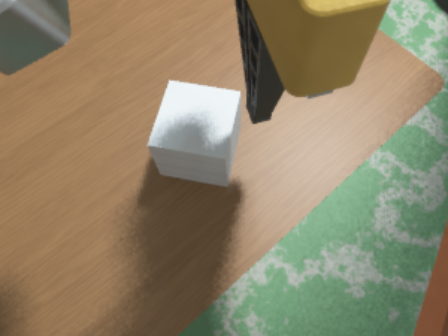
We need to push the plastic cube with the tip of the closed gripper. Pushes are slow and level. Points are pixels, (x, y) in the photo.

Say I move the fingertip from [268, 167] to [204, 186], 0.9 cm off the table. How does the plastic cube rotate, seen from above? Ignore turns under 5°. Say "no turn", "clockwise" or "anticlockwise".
clockwise
